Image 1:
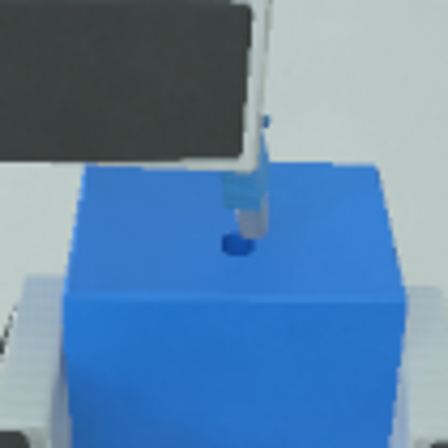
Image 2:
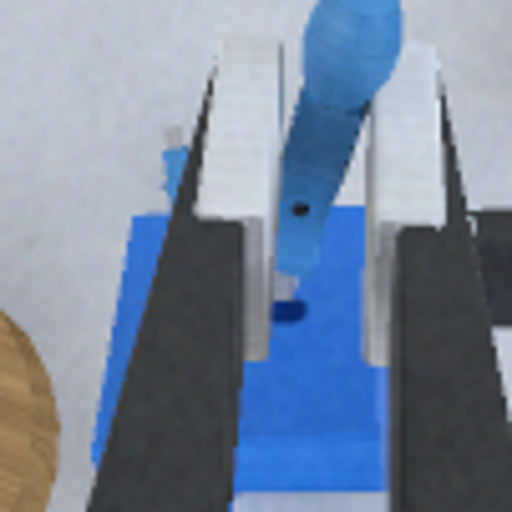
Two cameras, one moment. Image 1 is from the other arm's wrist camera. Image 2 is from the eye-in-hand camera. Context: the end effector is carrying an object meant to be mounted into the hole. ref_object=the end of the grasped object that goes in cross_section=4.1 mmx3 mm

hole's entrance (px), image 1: (238, 244)
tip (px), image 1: (255, 226)
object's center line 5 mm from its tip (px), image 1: (249, 192)
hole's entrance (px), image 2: (286, 311)
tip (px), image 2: (276, 289)
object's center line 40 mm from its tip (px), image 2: (351, 43)
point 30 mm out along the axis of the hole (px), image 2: (256, 97)
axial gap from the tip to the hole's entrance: 2 mm
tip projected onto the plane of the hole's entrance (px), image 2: (277, 299)
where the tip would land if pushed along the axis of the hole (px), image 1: (254, 239)

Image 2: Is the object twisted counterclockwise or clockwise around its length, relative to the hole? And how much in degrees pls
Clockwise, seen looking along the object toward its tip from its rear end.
Can't tell exactly from this view: somewhere between 39 deg clockwise and 7 deg clockwise. I'd look again from closer, or from another side.

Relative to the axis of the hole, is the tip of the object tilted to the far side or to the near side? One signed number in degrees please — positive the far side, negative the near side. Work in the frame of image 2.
12

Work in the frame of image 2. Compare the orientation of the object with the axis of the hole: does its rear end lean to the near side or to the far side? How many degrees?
near side, 12 deg

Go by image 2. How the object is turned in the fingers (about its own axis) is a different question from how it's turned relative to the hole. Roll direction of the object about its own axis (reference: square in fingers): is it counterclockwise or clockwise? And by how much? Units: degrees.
Unclear from this view: probably between 30 deg clockwise and 2 deg counterclockwise. I'd look again from closer, or from another side.

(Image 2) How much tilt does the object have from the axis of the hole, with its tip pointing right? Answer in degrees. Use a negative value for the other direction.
-14

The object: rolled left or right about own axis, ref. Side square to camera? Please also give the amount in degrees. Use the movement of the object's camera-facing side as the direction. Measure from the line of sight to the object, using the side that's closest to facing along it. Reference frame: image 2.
Can't tell exactly from this view: probably between 20 deg left and 23 deg right. I'd look again from closer, or from another side.

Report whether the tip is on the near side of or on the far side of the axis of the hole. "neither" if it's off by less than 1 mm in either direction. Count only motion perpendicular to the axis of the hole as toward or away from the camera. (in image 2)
far side
